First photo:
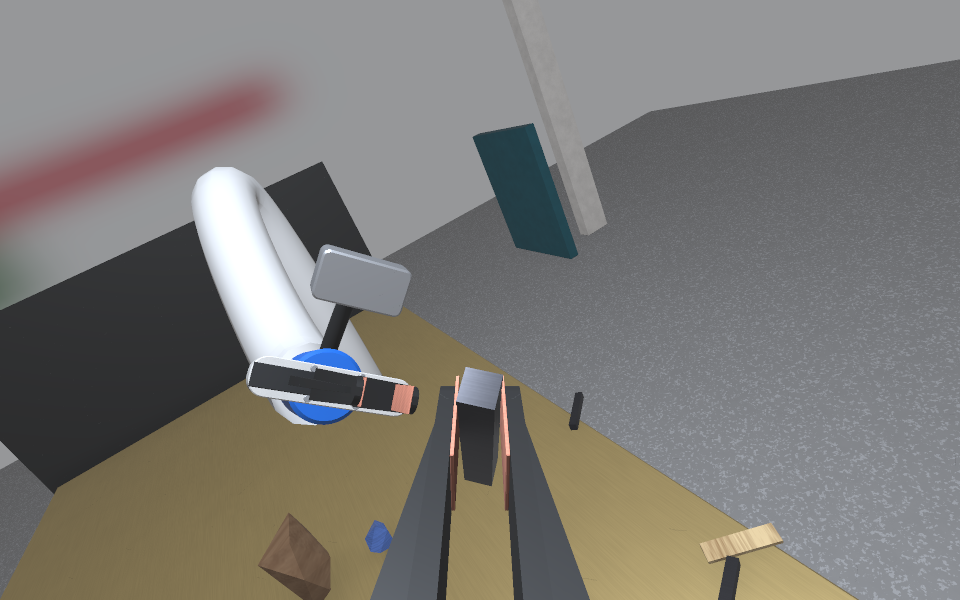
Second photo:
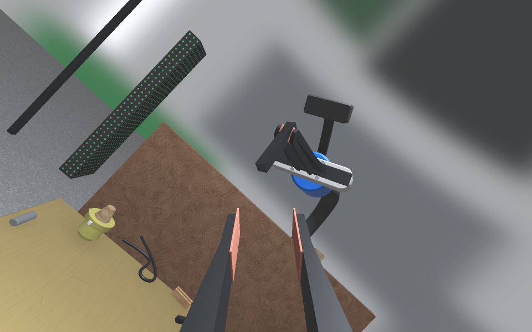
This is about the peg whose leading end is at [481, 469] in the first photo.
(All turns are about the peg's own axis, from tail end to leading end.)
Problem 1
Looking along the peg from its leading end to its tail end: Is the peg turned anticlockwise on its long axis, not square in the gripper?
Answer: Yes
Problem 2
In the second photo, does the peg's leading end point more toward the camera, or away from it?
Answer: Toward
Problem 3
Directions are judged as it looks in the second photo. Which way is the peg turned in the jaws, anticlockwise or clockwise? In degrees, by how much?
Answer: Anticlockwise, 14 degrees
